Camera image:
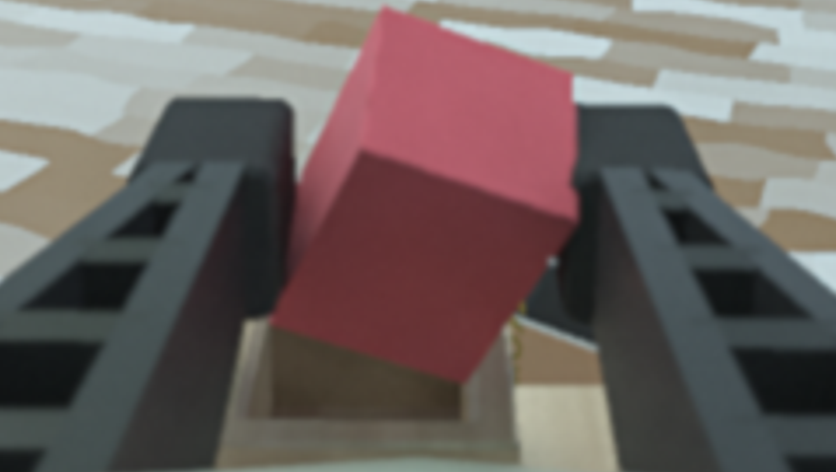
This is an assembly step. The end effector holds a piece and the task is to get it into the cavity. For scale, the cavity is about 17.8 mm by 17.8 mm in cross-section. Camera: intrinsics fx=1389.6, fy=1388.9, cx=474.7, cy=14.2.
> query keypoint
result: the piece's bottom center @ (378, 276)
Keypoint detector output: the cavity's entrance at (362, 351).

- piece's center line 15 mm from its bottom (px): (446, 158)
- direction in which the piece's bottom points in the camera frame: [-0.39, 0.72, 0.57]
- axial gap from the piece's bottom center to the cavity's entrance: 0.67 cm
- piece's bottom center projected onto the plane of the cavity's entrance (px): (378, 344)
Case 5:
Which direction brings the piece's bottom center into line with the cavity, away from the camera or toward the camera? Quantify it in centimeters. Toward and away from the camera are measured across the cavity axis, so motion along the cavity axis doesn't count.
0.11 cm toward
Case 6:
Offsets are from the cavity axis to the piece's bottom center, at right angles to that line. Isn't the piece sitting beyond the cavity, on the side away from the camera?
Yes
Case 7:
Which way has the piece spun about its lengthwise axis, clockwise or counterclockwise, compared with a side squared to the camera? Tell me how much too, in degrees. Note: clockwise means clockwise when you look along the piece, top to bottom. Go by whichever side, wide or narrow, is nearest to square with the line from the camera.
16.9 deg counterclockwise
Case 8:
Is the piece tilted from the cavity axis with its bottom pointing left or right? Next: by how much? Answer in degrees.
20.2 deg left
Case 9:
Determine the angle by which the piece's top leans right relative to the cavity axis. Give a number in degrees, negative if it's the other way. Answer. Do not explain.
+20.2
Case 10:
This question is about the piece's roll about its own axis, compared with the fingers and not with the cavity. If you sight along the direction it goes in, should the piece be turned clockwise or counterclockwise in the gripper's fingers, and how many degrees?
Counterclockwise, 3.7 degrees
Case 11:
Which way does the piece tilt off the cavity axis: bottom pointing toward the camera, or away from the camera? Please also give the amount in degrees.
20.4 deg away
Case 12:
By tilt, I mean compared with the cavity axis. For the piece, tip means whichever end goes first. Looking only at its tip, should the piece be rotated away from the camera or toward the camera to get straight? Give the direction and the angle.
Toward the camera, 20.4°
